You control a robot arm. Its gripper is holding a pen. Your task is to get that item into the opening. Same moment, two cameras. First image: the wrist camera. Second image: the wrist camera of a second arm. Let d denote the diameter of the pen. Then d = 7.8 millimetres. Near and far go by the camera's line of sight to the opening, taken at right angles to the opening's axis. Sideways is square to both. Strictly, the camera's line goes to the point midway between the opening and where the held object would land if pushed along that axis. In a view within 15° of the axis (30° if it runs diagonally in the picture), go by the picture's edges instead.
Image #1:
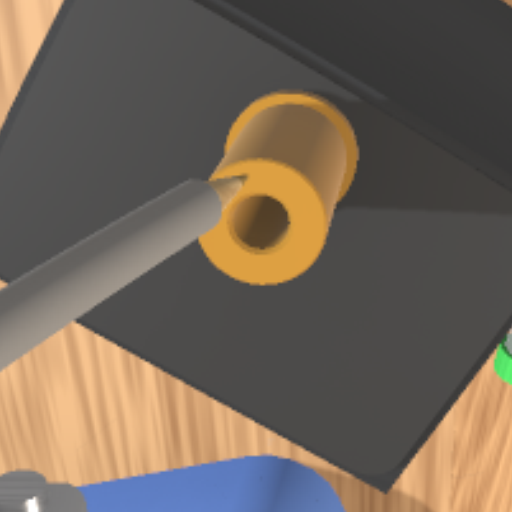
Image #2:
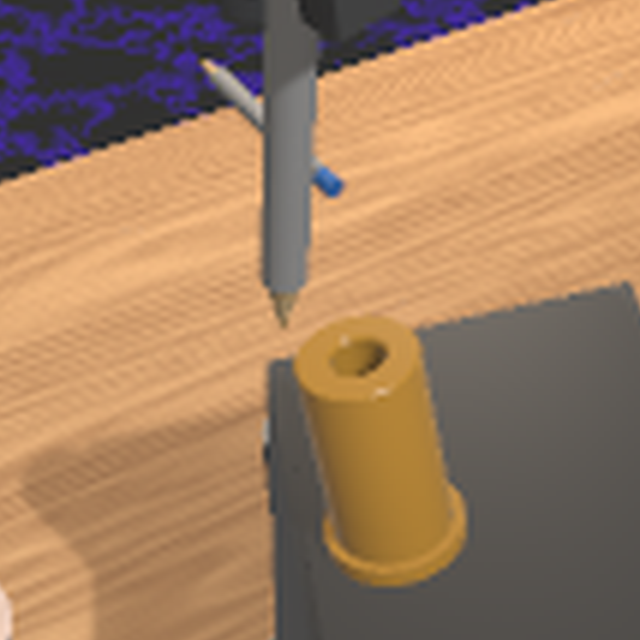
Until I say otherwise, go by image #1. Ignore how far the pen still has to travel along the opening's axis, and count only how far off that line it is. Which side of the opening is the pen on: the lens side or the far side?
the lens side
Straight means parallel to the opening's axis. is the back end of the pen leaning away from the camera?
yes
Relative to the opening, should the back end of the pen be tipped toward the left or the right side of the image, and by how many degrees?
Toward the right side, 17 degrees
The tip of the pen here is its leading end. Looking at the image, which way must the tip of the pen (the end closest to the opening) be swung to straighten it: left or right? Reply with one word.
left
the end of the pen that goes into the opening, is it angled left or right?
right
